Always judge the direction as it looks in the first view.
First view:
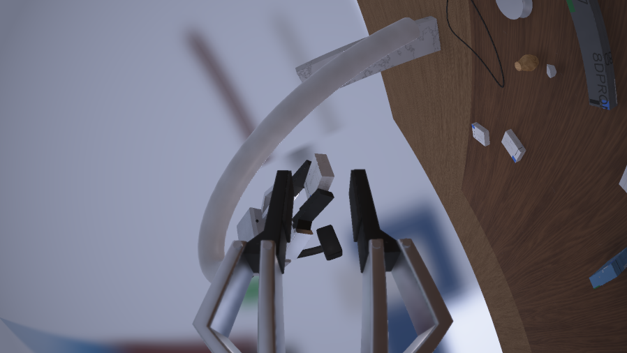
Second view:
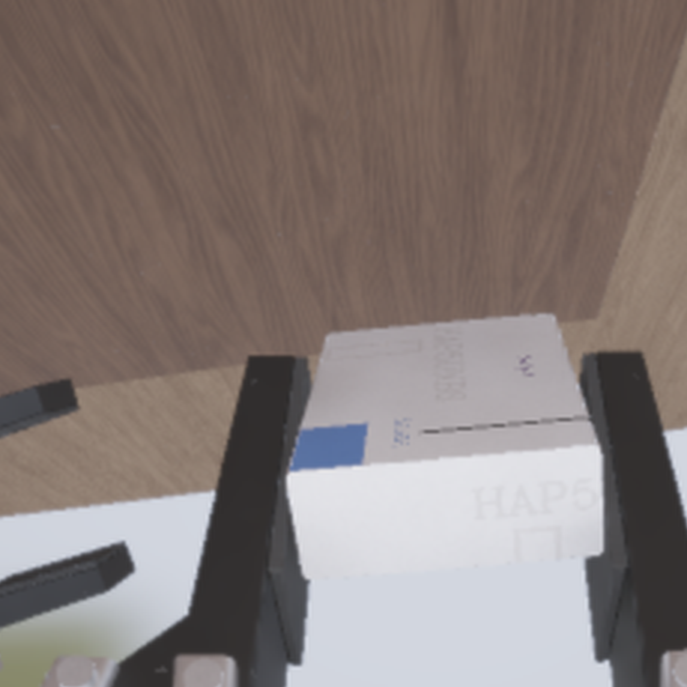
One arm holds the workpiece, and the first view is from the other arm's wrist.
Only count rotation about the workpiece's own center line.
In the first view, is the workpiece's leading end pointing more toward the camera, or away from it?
toward
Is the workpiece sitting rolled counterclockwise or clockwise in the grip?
clockwise
